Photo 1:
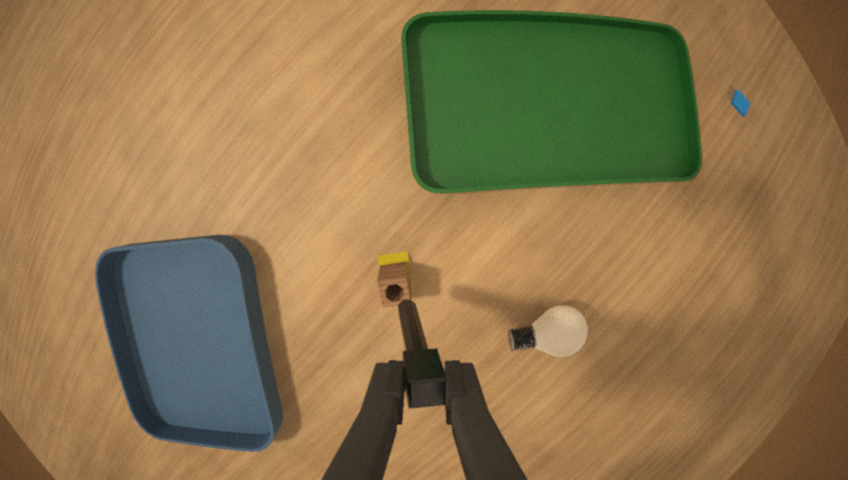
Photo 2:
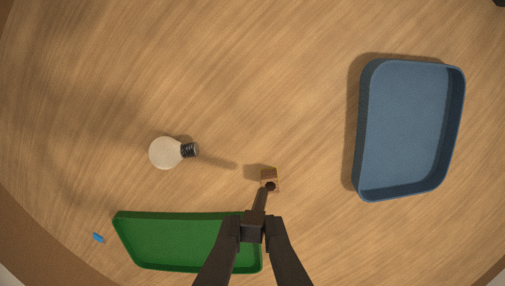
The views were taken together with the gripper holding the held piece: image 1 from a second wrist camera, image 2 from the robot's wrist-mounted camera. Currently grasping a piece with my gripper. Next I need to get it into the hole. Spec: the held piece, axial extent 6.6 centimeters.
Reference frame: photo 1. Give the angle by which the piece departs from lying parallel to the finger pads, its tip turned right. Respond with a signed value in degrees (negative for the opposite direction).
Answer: -9
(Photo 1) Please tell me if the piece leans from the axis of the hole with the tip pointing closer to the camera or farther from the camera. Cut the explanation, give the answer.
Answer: closer
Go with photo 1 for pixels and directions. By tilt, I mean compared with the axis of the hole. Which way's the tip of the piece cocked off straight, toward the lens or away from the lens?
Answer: Toward
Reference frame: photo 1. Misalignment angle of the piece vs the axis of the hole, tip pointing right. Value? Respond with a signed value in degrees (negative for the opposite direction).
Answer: -7
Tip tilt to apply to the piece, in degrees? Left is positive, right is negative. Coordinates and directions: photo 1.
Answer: -7°
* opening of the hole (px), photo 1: (394, 293)
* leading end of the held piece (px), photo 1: (406, 307)
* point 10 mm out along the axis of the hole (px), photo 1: (393, 301)
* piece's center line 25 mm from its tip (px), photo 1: (413, 334)
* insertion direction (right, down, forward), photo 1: [-0.03, -0.28, 0.96]
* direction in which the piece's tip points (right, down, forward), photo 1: [-0.15, -0.32, 0.93]
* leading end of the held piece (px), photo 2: (263, 191)
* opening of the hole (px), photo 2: (270, 186)
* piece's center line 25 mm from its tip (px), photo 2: (259, 204)
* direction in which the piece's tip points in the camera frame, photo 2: [0.15, -0.20, 0.97]
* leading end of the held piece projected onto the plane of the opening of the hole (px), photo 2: (262, 184)
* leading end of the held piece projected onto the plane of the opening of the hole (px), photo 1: (407, 295)
